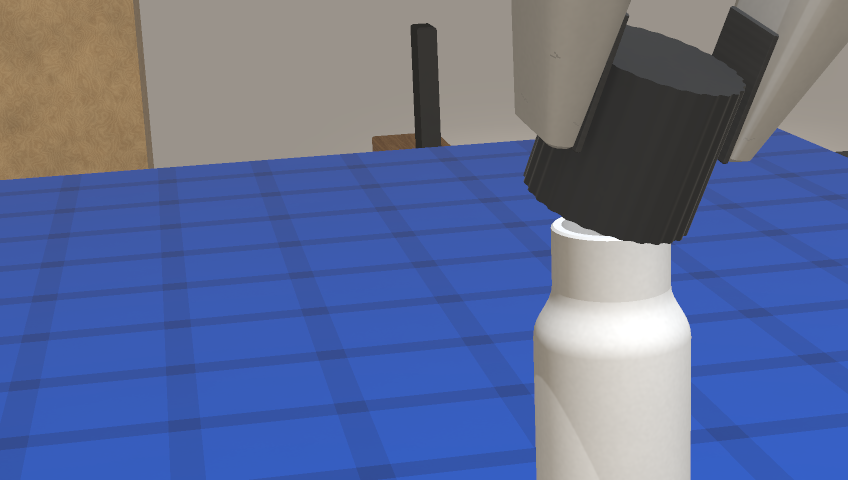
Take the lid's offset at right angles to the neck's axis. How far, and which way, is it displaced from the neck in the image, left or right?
0.6 mm left
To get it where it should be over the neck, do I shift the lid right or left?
right
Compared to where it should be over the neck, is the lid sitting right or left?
left
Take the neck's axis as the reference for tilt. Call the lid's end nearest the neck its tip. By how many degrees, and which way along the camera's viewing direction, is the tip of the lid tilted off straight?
9° away from the camera
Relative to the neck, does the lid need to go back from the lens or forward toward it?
Back from the lens, 5.4 mm.
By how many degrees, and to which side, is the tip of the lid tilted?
19° to the left
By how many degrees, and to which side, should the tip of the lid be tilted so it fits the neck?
19° to the right
